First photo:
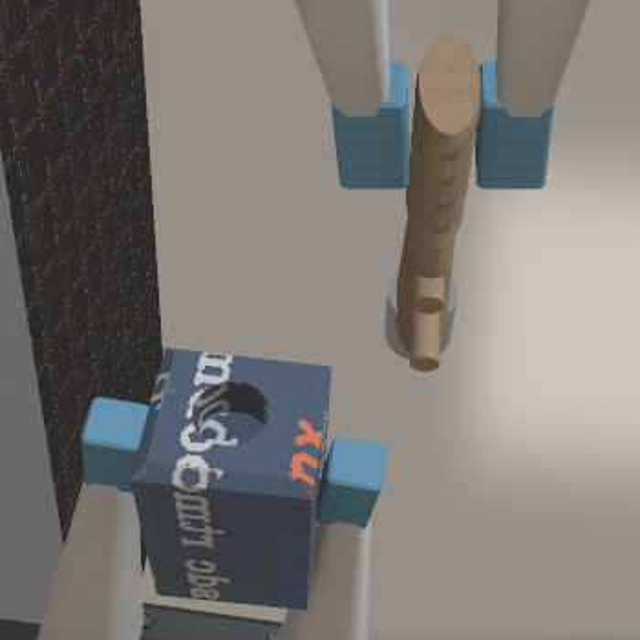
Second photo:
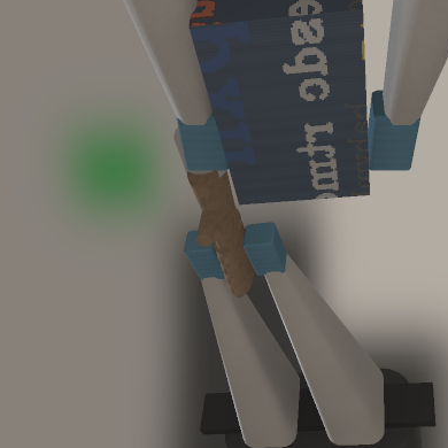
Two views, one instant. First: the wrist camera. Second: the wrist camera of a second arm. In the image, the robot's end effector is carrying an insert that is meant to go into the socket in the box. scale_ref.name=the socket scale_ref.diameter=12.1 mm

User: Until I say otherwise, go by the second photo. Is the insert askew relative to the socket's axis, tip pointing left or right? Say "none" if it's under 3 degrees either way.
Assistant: none
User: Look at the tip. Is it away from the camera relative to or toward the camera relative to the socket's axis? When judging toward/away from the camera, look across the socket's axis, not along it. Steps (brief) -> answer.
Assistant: The second photo: tip at (195, 131), socket at (308, 164)
The first photo: tip at (417, 334), socket at (230, 412)
Let g be the gap along the axis, d the offset away from the second photo's camera, and s the offset to the right in the second photo
s ≈ -24.0 mm
In the second photo it looks -12.1 mm out along the axis: 0.7 g - 0.71 d - 0.08 s = -12.1
In the first photo it looks 10.4 mm out along the axis: 0.54 g + 0.76 d + 0.36 s = 10.4
Solving: g = 3.1 mm, d = 22.8 mm
Final answer: away
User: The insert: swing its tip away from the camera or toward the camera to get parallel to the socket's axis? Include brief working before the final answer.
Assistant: Tip at (195, 131)
50 mm back along its center line: (237, 260)
If it were straight, that would be at (233, 251)
The difference has a component of 10.4 px toward the camera
At about 2.57 px/mm, that's 10.4 / 2.57 = 4.0 mm
Its back end leans asin(4.0 / 50) = 5° that way, so its tip points away from the camera
Final answer: toward
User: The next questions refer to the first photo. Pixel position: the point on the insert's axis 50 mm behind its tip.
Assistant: (444, 123)
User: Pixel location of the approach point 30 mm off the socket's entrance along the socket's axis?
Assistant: (222, 293)
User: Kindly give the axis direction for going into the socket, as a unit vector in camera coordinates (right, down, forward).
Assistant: [-0.12, 0.60, 0.79]
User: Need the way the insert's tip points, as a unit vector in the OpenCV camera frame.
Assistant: [-0.09, 0.54, 0.84]
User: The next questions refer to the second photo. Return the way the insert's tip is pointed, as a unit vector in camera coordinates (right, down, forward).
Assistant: [-0.14, -0.64, -0.76]
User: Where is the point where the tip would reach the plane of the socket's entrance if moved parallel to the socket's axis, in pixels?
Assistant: (192, 121)
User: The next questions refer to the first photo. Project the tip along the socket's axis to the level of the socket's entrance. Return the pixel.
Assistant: (415, 345)
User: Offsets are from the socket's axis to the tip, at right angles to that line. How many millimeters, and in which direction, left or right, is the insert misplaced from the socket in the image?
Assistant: 29.5 mm, right
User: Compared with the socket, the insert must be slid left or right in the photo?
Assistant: Left
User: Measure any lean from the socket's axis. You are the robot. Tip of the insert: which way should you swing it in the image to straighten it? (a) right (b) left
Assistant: b
